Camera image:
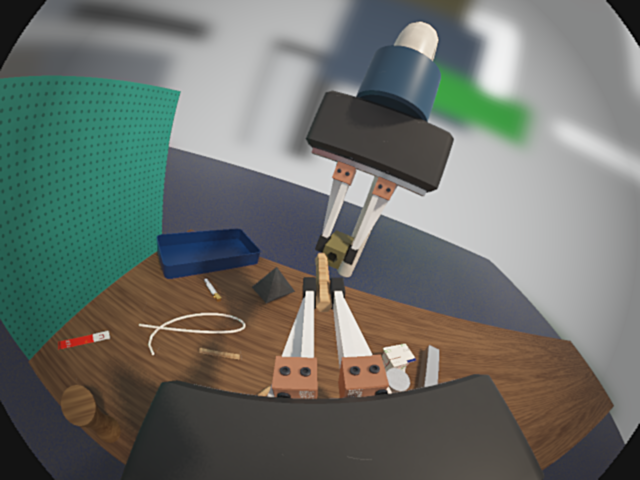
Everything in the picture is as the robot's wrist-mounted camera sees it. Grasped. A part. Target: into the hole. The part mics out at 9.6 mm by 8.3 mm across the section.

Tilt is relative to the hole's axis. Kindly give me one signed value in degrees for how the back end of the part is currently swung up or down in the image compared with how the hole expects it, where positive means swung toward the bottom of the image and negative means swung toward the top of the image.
+6.0°

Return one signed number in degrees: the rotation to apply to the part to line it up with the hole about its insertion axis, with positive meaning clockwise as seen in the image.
16.8

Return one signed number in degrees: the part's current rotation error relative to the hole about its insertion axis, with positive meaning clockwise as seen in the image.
-16.8

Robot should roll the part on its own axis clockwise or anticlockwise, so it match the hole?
clockwise

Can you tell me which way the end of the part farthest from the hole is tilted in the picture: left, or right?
Right

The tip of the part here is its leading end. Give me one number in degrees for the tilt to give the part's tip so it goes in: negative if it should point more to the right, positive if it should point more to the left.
-17.0°

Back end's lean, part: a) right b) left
a

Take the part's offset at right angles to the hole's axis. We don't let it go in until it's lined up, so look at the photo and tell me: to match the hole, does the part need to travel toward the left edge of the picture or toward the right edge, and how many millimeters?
Toward the right edge, 6.9 mm

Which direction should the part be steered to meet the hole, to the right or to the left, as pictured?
It should be steered to the right.

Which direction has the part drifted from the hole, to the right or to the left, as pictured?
It has drifted to the left.

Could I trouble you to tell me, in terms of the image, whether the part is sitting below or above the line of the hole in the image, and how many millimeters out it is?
Above, 2.8 mm

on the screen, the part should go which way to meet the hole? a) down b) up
a

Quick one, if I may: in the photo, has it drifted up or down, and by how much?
Up, 2.8 mm
